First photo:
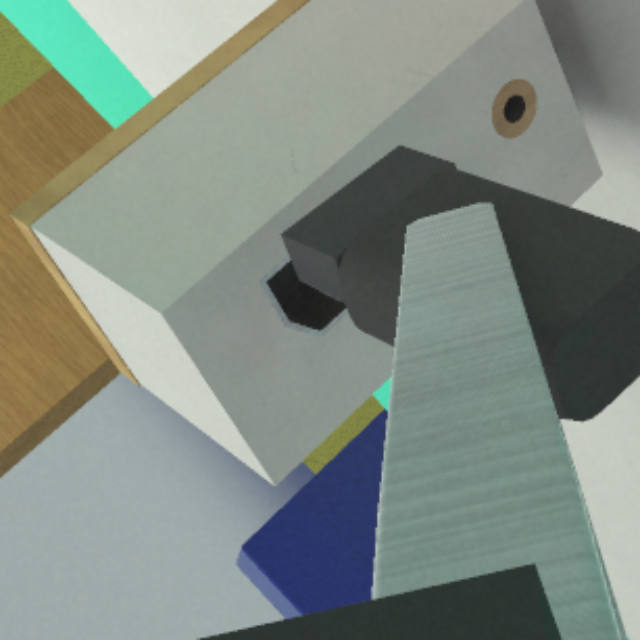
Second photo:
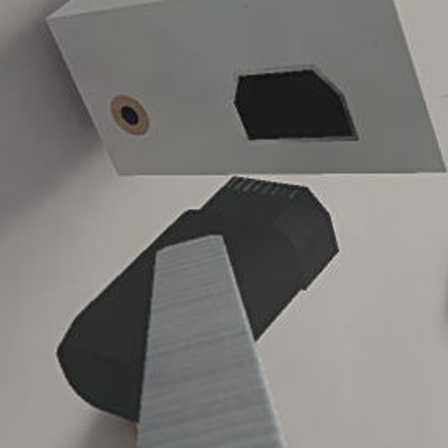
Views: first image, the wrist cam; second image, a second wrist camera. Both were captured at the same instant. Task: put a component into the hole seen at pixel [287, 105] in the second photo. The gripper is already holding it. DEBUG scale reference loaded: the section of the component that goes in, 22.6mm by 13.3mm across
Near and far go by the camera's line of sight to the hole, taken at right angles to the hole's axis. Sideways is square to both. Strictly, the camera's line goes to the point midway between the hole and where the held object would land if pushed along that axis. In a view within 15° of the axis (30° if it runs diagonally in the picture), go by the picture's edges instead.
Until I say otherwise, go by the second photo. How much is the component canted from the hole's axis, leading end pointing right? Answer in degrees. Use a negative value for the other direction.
2
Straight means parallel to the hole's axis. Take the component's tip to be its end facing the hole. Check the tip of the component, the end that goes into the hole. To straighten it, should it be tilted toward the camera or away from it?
Away from it
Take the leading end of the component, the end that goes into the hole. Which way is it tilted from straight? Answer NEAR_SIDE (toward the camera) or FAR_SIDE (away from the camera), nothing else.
NEAR_SIDE
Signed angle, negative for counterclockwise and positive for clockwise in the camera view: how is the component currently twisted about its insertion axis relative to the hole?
7°
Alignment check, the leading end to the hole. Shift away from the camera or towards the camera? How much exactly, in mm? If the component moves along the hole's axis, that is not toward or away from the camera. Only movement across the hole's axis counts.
Towards, 7.8 mm
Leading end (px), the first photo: (354, 226)
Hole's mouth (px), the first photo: (340, 265)
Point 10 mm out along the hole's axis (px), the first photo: (380, 285)
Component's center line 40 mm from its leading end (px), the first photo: (565, 312)
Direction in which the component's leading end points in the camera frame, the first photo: [-0.62, -0.23, 0.75]
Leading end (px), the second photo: (278, 210)
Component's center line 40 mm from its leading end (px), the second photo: (145, 350)
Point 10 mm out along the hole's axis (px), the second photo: (259, 134)
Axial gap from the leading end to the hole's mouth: 13.5 mm
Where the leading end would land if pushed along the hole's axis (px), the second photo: (314, 169)
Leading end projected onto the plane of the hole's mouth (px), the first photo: (300, 200)
